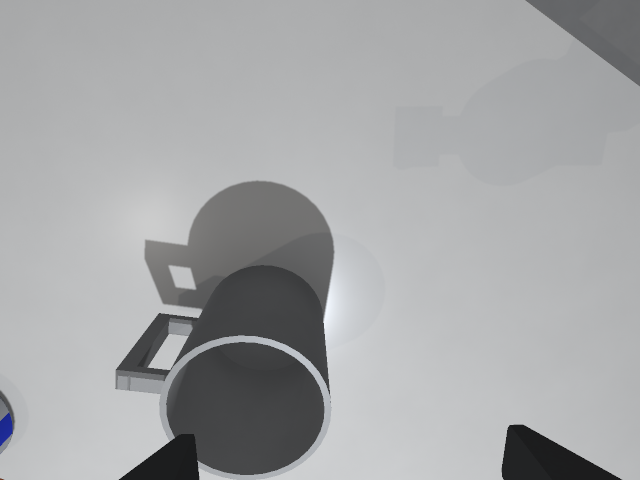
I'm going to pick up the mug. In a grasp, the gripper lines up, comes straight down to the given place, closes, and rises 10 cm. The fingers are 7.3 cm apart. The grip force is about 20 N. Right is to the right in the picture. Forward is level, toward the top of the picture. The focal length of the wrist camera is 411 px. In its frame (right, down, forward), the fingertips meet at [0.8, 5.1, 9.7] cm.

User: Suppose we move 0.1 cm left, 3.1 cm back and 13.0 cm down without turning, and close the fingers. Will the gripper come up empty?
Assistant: Yes

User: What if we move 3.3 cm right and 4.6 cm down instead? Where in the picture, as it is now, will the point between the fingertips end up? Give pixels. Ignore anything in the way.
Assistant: [433, 347]

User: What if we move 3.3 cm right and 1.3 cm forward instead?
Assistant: [498, 404]

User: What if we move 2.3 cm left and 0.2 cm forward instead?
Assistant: [255, 449]

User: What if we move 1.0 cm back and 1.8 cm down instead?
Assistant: [345, 433]

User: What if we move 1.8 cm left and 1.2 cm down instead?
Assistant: [280, 419]

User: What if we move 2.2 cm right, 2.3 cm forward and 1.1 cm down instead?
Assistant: [435, 340]
